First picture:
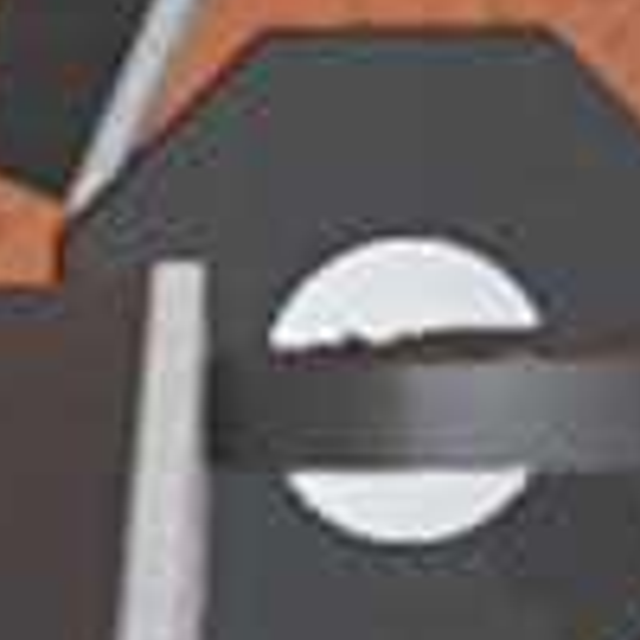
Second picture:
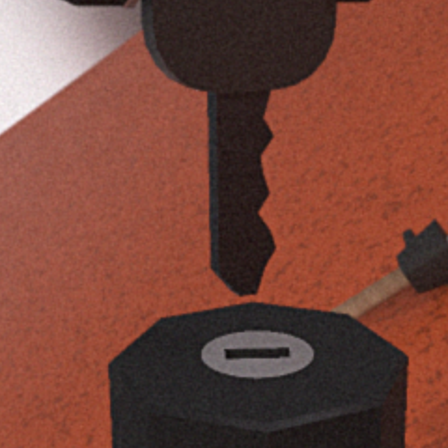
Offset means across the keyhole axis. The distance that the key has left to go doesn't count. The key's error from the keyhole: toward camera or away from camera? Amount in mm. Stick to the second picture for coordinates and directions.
Toward camera, 2 mm.
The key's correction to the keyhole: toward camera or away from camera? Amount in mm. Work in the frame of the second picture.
Away from camera, 2 mm.
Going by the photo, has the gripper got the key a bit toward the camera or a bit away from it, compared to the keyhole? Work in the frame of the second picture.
A bit toward the camera, 2 mm.
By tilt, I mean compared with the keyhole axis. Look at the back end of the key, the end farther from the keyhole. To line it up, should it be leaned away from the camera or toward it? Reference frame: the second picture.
Toward it
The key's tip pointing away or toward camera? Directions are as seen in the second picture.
toward
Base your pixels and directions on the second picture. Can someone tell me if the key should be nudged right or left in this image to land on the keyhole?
It should be nudged right.
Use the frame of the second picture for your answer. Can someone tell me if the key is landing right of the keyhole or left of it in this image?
It's landing left of it.
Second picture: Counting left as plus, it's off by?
2 mm
